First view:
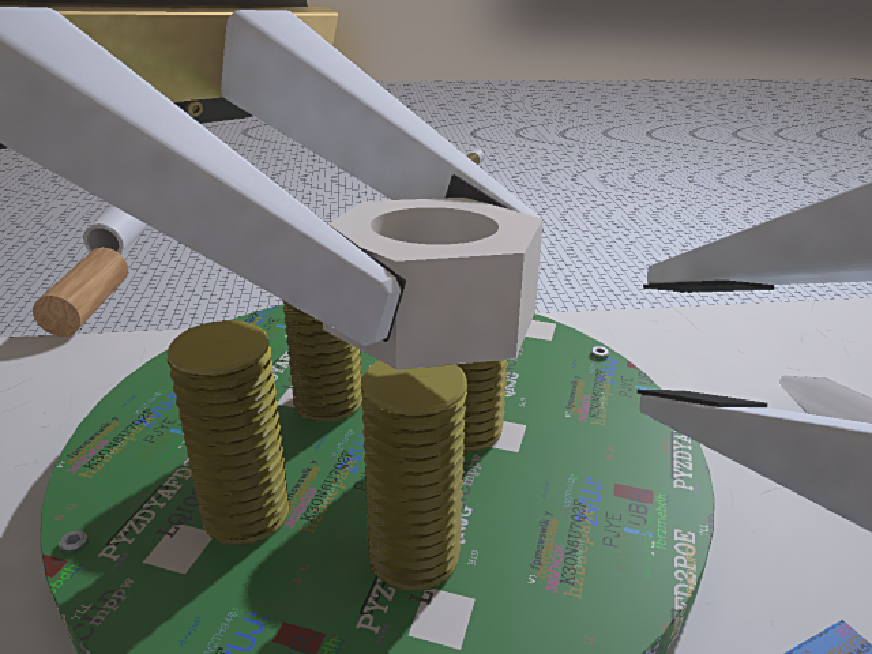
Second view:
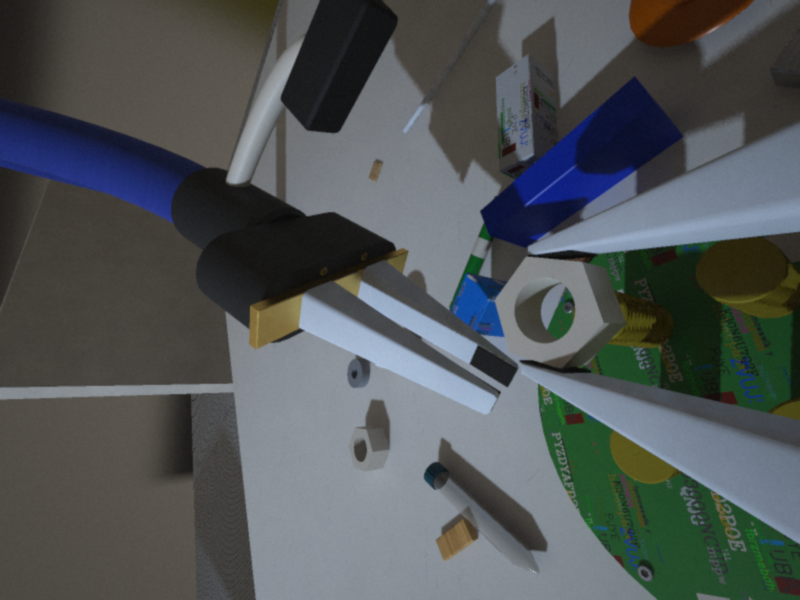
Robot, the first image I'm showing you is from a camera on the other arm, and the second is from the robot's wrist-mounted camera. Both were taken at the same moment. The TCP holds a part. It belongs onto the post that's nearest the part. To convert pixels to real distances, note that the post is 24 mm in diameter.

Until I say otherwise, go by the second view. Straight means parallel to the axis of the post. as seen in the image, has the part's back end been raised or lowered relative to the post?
it's been lowered.
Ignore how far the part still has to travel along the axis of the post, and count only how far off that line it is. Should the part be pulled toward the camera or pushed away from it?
pulled
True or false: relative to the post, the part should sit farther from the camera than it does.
False
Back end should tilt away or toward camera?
away
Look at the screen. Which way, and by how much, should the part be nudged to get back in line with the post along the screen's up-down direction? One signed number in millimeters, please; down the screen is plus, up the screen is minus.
-1.1 mm
